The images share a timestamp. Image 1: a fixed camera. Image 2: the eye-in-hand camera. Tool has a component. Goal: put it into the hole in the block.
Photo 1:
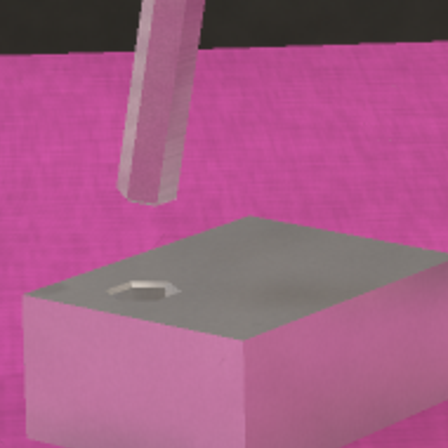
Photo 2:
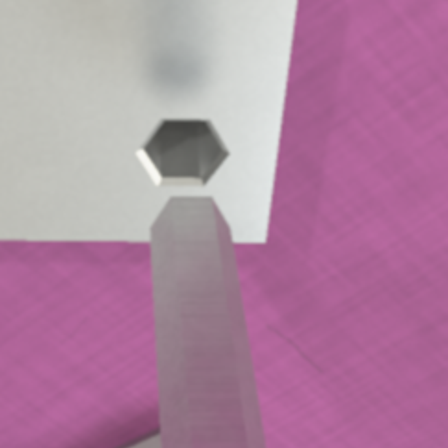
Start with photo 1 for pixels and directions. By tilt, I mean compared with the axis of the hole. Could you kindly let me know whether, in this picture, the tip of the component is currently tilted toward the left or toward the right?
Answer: The tip is tilted toward the left.
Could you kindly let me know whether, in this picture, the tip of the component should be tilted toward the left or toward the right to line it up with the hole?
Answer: The tip should be tilted toward the right.
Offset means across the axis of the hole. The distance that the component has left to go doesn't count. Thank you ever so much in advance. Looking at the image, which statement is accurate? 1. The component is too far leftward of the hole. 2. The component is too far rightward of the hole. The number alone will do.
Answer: 2
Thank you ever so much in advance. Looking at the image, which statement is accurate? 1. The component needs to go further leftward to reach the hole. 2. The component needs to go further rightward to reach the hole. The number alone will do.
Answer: 1
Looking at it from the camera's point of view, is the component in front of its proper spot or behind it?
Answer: front
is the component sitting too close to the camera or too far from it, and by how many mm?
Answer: too close to the camera, 1 mm
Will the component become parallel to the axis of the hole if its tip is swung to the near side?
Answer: yes
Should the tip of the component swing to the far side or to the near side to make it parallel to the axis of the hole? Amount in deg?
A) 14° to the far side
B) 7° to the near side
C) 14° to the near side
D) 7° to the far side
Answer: B
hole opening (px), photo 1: [143, 291]
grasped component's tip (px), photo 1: [145, 196]
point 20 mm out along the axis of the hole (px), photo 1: [139, 161]
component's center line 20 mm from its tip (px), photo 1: [163, 70]
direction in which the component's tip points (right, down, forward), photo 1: [-0.19, 0.93, 0.30]
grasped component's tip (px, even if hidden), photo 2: [189, 225]
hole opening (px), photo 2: [183, 153]
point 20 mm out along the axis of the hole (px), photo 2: [191, 262]
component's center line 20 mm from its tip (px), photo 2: [200, 321]
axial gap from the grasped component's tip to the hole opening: 15 mm
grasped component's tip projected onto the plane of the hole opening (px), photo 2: [183, 146]
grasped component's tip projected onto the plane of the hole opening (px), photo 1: [148, 292]
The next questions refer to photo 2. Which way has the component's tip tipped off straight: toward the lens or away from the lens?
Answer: Away from the lens, by 11°.
